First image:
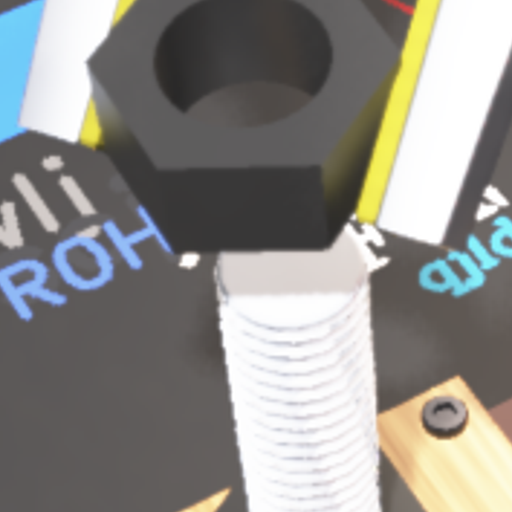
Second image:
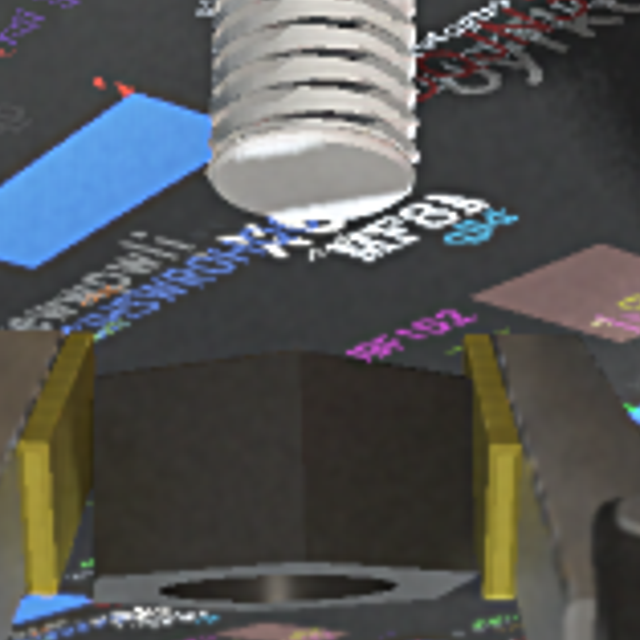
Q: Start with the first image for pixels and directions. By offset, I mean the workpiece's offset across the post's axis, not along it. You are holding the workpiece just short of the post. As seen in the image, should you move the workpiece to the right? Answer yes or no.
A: Yes
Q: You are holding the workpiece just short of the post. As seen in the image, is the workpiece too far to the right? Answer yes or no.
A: No
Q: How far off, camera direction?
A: 1.3 mm too far from the camera.
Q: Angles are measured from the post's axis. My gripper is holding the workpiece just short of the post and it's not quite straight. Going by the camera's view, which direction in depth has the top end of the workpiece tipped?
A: Toward the camera
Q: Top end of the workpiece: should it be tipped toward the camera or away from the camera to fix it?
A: away
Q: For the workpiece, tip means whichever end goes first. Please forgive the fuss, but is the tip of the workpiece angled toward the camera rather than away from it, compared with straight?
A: No
